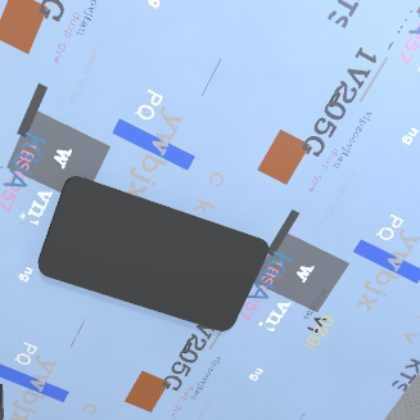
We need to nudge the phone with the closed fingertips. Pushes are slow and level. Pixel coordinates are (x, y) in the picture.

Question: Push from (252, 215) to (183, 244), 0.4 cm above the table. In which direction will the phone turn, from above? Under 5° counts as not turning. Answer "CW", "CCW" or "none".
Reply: CW
